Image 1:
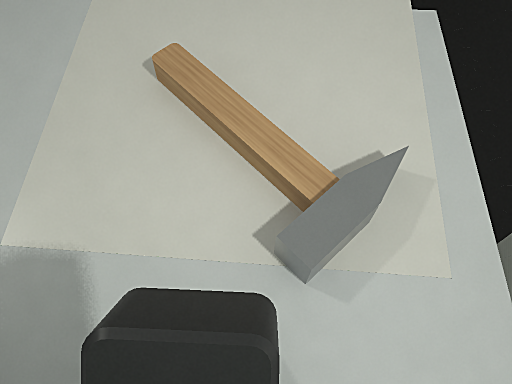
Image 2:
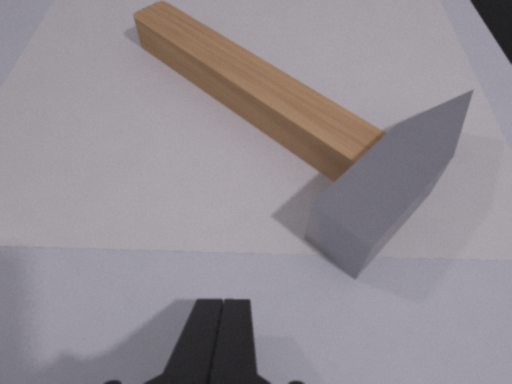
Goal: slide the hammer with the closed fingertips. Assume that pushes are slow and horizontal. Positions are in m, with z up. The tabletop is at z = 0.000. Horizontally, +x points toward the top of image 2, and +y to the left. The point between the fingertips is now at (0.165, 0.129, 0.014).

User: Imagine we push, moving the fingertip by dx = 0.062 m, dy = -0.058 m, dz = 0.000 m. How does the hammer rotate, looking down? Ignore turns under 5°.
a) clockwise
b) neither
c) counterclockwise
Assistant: b

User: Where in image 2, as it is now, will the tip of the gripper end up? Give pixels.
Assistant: (356, 185)

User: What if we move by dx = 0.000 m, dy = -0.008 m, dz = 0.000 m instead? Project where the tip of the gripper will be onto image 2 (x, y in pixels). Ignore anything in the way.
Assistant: (246, 320)

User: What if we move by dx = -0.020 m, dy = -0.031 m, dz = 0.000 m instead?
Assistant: (311, 381)
